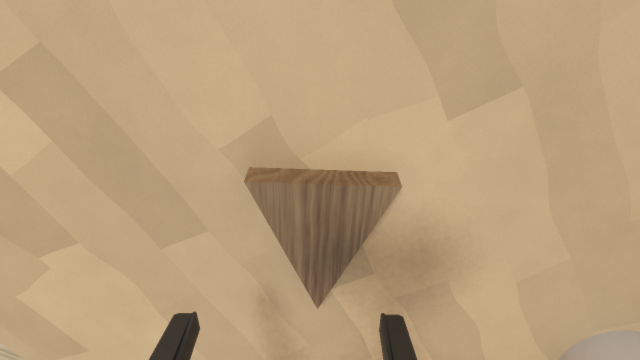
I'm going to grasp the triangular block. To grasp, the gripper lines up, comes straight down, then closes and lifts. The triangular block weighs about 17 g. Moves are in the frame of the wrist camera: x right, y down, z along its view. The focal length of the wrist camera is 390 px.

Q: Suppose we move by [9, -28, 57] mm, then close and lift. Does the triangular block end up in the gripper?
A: Yes.

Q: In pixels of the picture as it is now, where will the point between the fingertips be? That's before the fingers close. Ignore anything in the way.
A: [319, 213]

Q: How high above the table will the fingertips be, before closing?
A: 3 mm
